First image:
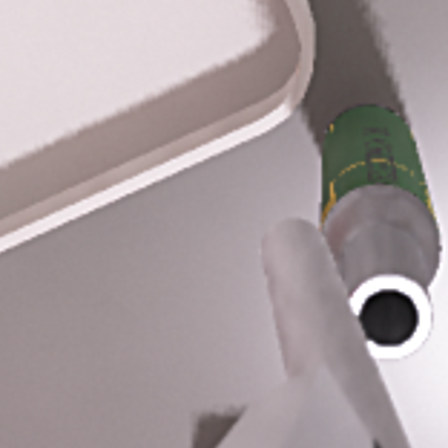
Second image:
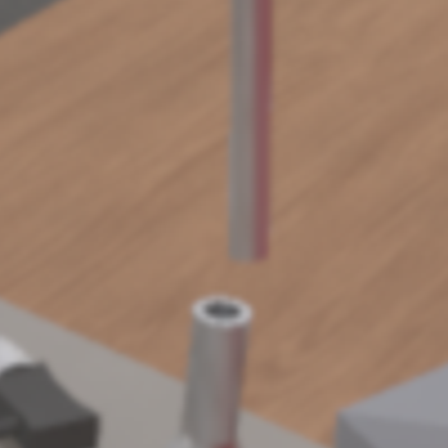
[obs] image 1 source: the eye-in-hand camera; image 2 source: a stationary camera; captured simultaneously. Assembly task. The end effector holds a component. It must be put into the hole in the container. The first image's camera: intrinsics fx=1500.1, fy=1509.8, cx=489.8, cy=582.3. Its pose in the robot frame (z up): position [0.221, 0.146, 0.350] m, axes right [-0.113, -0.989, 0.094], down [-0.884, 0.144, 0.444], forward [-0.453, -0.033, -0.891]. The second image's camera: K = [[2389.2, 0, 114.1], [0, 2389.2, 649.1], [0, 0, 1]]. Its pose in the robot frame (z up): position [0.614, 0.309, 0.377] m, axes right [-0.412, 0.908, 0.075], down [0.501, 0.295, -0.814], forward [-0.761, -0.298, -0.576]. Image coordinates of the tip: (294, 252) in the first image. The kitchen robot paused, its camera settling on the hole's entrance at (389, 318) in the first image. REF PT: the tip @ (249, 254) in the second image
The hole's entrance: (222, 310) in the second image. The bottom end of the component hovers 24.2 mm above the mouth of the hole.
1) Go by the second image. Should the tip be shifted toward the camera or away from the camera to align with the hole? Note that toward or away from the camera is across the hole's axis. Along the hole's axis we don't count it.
Away

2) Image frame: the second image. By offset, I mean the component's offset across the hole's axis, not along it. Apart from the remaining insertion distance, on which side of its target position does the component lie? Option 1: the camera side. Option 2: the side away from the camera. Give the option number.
1

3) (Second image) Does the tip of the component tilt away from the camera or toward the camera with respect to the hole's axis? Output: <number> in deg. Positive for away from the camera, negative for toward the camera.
0

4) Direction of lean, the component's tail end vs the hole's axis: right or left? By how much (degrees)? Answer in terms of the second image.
Left, 6 degrees

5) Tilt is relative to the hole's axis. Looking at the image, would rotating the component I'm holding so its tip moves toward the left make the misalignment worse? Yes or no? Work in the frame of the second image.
No

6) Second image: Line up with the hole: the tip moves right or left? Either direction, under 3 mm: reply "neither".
Left
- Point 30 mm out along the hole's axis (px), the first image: (396, 384)
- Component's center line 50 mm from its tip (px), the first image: (327, 357)
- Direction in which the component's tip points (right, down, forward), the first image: [-0.18, -0.41, 0.90]
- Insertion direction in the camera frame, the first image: [-0.09, -0.44, 0.89]
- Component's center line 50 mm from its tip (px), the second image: (252, 26)
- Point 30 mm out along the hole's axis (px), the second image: (236, 187)
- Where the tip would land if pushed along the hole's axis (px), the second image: (237, 354)
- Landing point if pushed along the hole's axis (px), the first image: (298, 210)

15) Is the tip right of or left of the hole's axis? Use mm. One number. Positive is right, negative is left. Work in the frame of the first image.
-12.6

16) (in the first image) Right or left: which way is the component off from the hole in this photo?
It's off to the left.
